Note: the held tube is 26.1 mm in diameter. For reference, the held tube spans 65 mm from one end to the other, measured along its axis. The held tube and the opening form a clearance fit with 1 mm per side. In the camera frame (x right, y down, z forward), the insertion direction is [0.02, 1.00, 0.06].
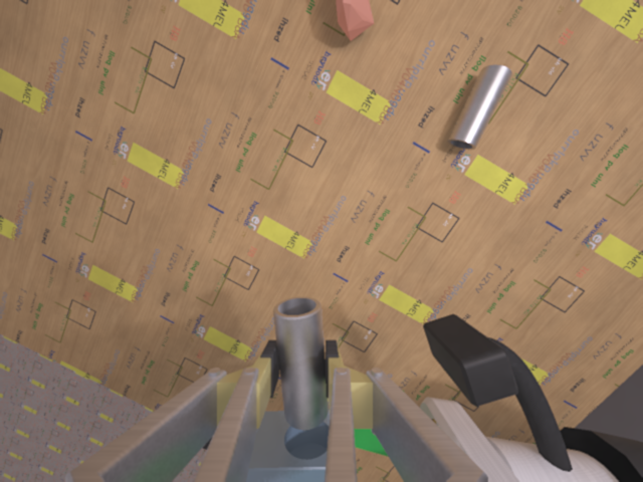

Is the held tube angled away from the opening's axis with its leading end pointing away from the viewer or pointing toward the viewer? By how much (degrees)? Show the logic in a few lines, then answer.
Leading end at (306, 409)
50 mm back along its center line: (299, 332)
If it were straight, that would be at (304, 326)
The difference has a component of 4.6 px toward the viewer
At about 0.74 px/mm, that's 4.6 / 0.74 = 6.2 mm
Its back end leans asin(6.2 / 50) = 7° that way, so its leading end points away from the viewer
=> 7° away
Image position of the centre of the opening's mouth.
(308, 436)
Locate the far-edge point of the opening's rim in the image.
(307, 417)
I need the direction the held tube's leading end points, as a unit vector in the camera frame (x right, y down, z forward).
[0.07, 0.98, 0.19]
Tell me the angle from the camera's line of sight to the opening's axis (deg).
48
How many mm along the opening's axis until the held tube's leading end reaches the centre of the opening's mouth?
15.4 mm
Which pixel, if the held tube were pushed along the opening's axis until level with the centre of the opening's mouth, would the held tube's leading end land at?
(307, 433)
